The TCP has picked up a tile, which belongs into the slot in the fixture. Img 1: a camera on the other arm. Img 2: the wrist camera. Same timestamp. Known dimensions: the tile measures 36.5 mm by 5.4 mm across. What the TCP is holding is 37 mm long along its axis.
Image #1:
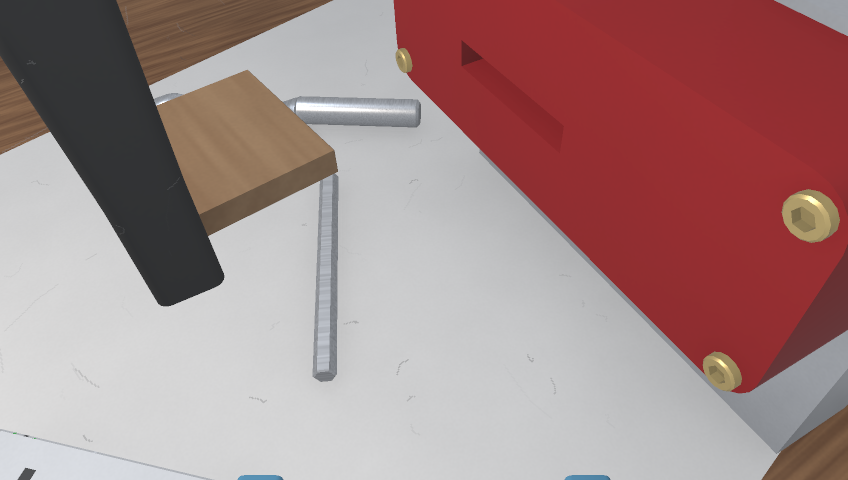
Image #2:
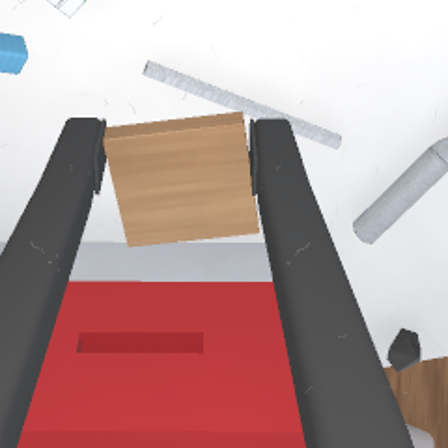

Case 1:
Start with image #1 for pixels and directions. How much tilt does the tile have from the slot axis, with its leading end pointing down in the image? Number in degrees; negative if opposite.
-4.6
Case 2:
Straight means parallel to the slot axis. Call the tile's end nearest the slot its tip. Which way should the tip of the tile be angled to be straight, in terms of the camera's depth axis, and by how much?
Toward the camera, 6.8°
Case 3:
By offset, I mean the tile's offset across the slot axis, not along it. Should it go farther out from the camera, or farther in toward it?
Farther in toward the camera, 12 mm.
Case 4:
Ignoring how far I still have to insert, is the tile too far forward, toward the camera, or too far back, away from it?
It's too far back.
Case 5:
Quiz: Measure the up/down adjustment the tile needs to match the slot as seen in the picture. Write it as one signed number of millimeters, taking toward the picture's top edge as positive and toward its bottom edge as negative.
-11 mm
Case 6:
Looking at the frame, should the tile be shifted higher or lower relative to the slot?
Lower
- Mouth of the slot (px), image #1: (507, 93)
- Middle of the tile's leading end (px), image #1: (290, 117)
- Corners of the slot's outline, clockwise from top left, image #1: (461, 39), (563, 125), (559, 153), (461, 66)
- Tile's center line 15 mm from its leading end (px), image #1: (224, 146)
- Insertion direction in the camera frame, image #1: [0.87, -0.38, 0.30]
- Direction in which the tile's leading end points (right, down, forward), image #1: [0.80, -0.46, 0.39]
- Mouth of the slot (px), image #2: (140, 342)
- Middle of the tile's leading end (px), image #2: (193, 233)
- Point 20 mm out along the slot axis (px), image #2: (138, 293)
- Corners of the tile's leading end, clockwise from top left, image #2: (130, 232), (258, 219), (259, 234), (128, 248)
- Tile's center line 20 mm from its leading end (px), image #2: (182, 176)
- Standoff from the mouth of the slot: 43 mm
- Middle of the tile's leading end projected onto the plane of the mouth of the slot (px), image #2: (193, 345)
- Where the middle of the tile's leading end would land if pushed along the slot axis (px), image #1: (467, 55)
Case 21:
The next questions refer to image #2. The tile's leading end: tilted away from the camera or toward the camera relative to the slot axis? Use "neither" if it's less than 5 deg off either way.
neither
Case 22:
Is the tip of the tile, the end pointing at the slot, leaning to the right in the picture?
Yes
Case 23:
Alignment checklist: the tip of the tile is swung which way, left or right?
right
